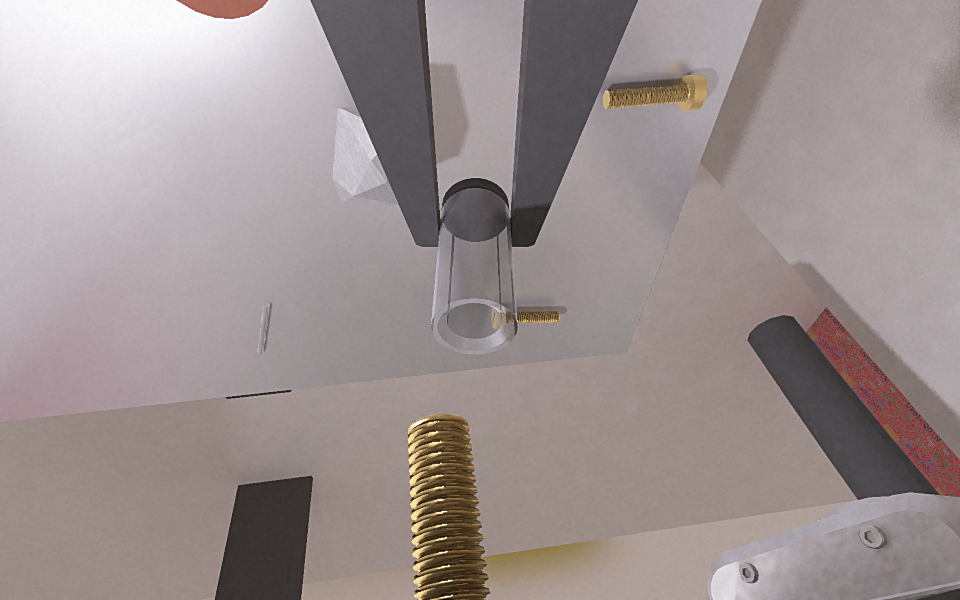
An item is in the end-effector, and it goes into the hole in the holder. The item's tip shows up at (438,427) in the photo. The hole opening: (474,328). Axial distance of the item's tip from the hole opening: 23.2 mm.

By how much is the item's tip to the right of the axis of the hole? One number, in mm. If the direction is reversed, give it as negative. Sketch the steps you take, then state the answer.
Tip at (438,427), hole at (474,328)
Gap along the axis ≈ 23.2 mm
Pushed straight in, it lands at (444,332)
Its miss has a component of 29.7 px to the left
Scale that way ≈ 4.5 px/mm
Offset = 29.7 / 4.5 = 6.6 mm
=> -6.6
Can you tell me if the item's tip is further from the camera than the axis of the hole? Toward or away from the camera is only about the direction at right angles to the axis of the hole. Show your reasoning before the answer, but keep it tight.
Tip at (438,427), hole at (474,328)
Gap along the axis ≈ 23.2 mm
Pushed straight in, it lands at (444,332)
Its miss has a component of 5.2 px further from the camera
Scale that way ≈ 2.89 px/mm
Offset = 5.2 / 2.89 = 1.8 mm
=> Yes
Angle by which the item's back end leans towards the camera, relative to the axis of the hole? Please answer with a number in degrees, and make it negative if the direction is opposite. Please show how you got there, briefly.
If it were straight, the item would be seen about 61° from end-on
It's seen about 65° from end-on
Its back end leans 65 - 61 = 4° further from the camera, so its tip points nearer to the camera
=> -4
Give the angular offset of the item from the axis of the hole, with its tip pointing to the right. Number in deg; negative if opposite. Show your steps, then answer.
Tip at (438,427)
20 mm back along its center line: (448,541)
If it were straight, that would be at (431,540)
The difference has a component of 16.8 px to the right
At about 6.18 px/mm, that's 16.8 / 6.18 = 2.7 mm
Its back end leans asin(2.7 / 20) = 8° that way, so its tip points to the left
=> -8
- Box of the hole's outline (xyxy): [446, 309, 501, 345]
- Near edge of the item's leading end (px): (438,413)
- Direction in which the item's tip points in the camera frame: [-0.13, -0.76, 0.64]
